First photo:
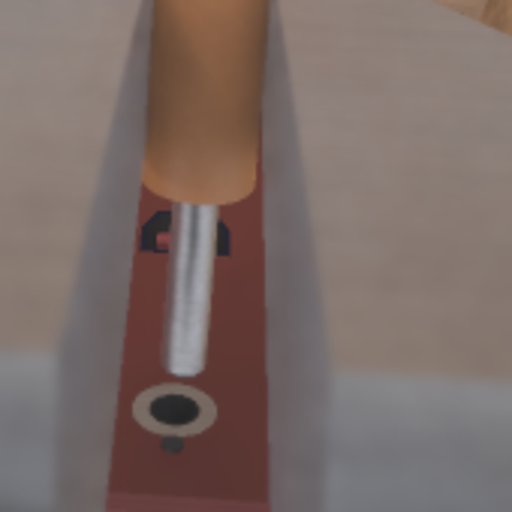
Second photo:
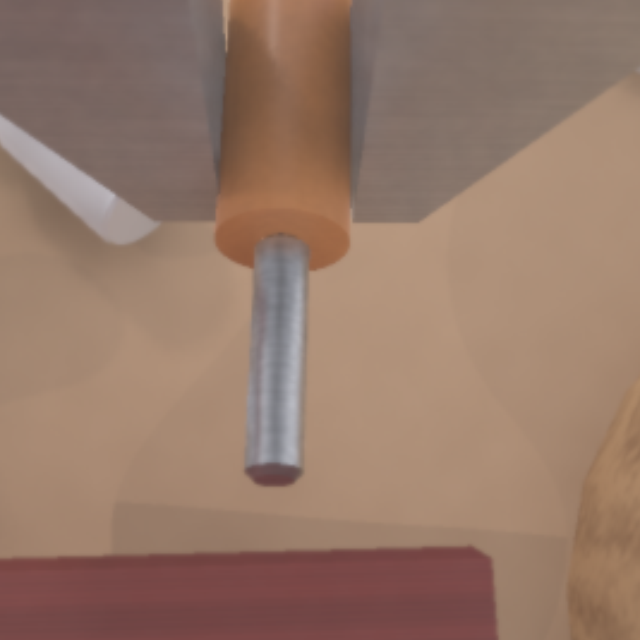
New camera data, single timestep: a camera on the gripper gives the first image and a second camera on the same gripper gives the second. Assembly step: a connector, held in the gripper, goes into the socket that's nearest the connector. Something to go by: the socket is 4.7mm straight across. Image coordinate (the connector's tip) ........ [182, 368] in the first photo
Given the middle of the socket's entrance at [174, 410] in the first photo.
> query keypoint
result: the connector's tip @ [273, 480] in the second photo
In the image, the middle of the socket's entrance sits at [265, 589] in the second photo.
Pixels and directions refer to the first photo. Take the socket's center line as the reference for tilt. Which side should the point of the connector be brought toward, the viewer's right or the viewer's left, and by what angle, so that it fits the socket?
The viewer's right, 2°
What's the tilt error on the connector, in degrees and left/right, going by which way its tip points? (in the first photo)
2° left
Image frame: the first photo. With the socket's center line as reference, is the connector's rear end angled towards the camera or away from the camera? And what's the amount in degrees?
away, 1°
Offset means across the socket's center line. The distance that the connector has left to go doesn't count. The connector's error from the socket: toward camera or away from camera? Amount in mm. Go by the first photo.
Toward camera, 3.3 mm.
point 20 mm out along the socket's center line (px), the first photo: [182, 209]
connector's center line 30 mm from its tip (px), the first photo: [208, 46]
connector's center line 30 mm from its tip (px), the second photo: [287, 105]
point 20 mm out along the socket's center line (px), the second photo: [266, 315]
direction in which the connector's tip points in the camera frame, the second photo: [0.02, 0.91, -0.42]
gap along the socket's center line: 6.5 mm
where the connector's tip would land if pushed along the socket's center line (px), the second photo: [273, 579]
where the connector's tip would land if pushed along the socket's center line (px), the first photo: [179, 433]
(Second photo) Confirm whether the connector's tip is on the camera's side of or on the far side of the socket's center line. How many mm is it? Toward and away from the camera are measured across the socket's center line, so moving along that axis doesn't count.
camera's side, 3.4 mm
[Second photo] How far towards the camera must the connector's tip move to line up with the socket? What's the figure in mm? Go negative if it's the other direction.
-3.4
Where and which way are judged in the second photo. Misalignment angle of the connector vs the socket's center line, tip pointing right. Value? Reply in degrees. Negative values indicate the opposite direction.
-2
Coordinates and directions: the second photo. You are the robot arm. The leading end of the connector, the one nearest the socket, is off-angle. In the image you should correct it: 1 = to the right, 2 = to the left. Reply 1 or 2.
1
